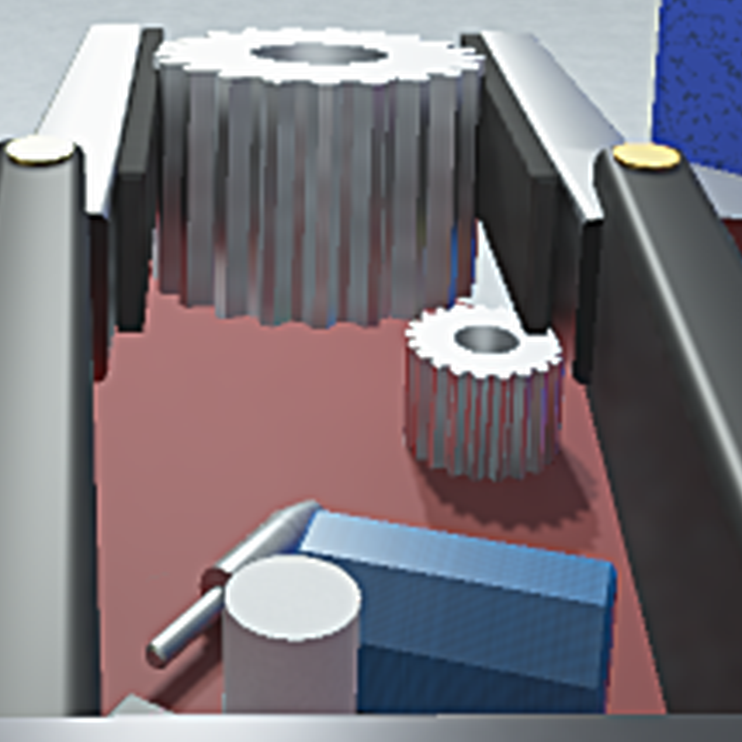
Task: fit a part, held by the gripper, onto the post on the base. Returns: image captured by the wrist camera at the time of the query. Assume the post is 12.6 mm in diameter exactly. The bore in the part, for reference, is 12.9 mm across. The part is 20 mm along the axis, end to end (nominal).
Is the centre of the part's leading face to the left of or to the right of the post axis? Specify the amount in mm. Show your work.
Bottom at [314, 275], post at [292, 595]
Gap along the axis ≈ 30.5 mm
Pushed straight on, it lands at [304, 577]
Its miss has a component of 11.7 px right
Scale that way ≈ 10.64 px/mm
Offset = 11.7 / 10.64 = 1.1 mm
Answer: 1.1 mm right
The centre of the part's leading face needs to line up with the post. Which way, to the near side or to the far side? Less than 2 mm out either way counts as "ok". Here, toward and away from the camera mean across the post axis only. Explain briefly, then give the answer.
Bottom at [314, 275], post at [292, 595]
Gap along the axis ≈ 30.5 mm
Pushed straight on, it lands at [304, 577]
Its miss has a component of 19.2 px to the far side
Scale that way ≈ 6.46 px/mm
Offset = 19.2 / 6.46 = 3.0 mm
Answer: near side
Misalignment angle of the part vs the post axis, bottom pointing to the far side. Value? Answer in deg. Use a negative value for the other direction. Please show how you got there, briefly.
Bottom at [314, 275]
20 mm back along its center line: [319, 58]
If it were straight, that would be at [320, 64]
The difference has a component of 7.7 px to the far side
At about 3.18 px/mm, that's 7.7 / 3.18 = 2.4 mm
Its tail end leans asin(2.4 / 20) = 7° that way, so its bottom points to the near side
Answer: -7
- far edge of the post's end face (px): [293, 556]
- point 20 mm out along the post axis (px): [298, 397]
